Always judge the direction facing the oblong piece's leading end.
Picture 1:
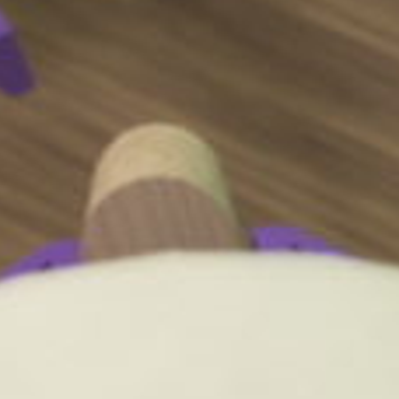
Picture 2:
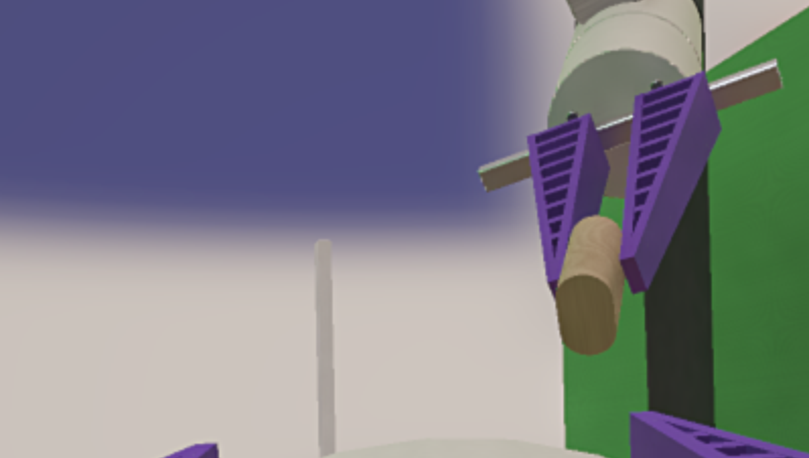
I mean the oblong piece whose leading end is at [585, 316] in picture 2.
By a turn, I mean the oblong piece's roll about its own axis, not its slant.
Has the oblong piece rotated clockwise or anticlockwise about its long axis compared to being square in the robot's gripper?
clockwise
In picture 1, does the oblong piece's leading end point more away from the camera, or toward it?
away
